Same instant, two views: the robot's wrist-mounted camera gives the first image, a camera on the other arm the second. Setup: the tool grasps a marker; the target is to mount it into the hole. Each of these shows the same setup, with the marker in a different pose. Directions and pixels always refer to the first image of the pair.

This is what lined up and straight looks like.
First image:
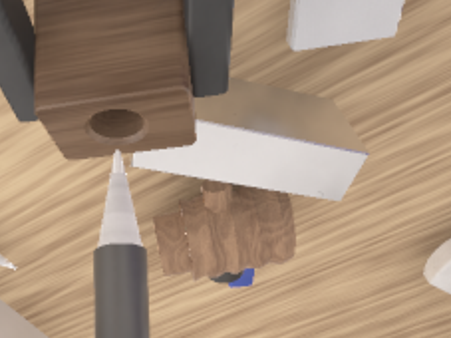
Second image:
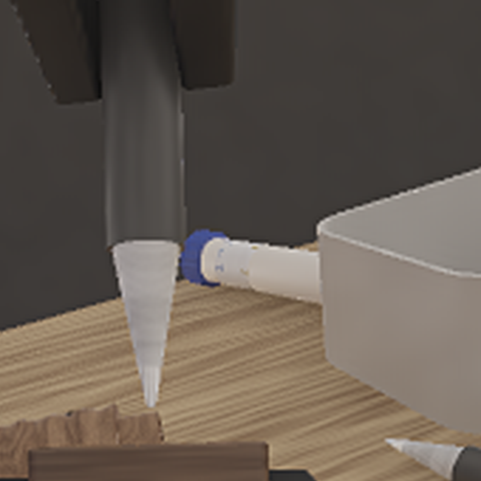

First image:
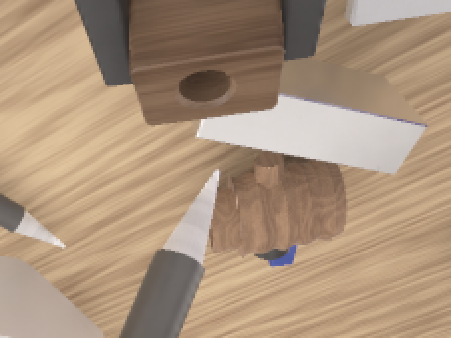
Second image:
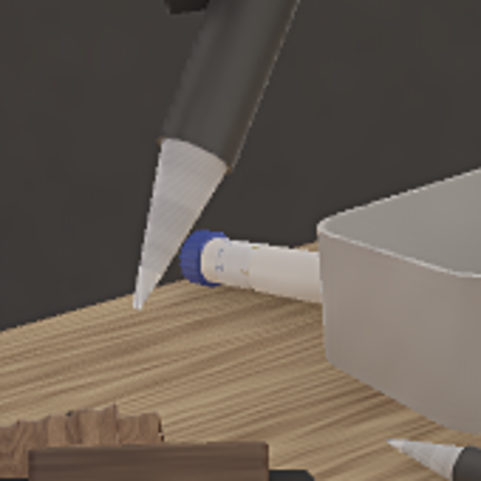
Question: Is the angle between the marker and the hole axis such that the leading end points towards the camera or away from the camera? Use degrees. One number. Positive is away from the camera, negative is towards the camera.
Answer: 7

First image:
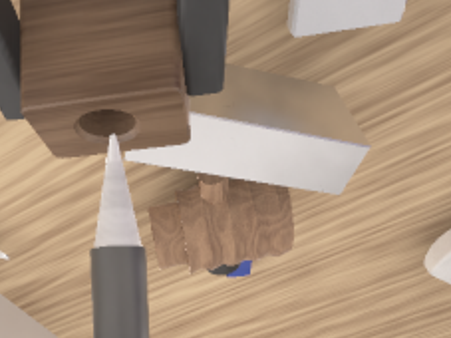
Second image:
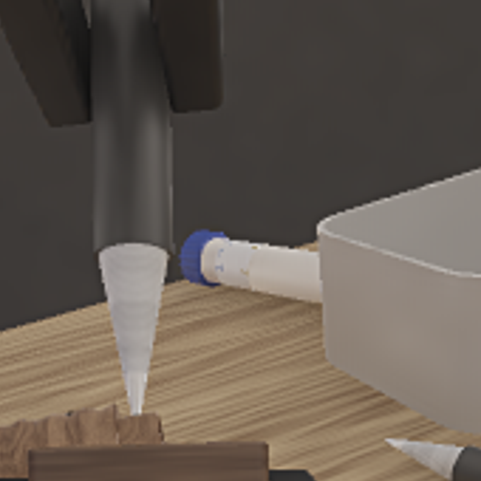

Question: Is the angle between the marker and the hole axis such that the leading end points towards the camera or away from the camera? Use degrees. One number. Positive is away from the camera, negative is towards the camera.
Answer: -7

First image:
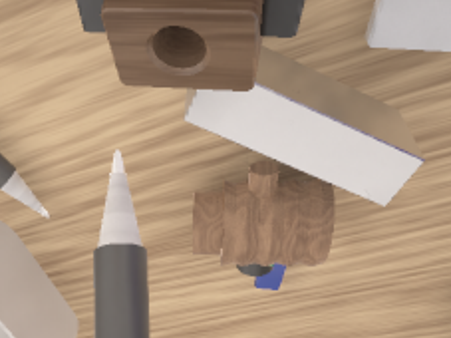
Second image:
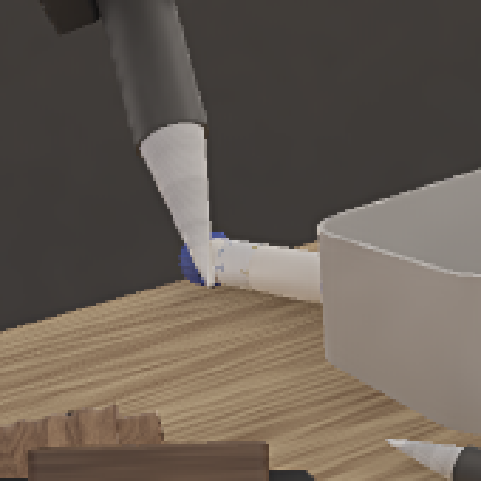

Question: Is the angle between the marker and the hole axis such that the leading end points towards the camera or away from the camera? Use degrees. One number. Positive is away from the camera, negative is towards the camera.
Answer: -1

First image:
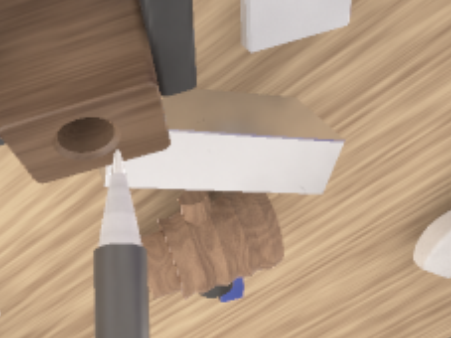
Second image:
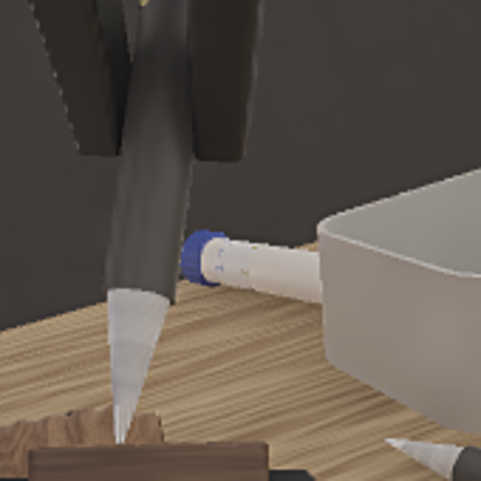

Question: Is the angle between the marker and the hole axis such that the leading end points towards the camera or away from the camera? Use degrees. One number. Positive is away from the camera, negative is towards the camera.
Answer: -4
